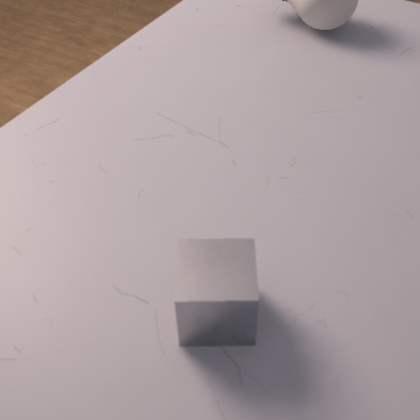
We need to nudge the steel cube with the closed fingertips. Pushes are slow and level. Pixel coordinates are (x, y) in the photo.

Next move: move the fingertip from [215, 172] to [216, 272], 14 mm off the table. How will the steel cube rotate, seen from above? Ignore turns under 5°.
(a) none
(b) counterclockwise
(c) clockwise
a
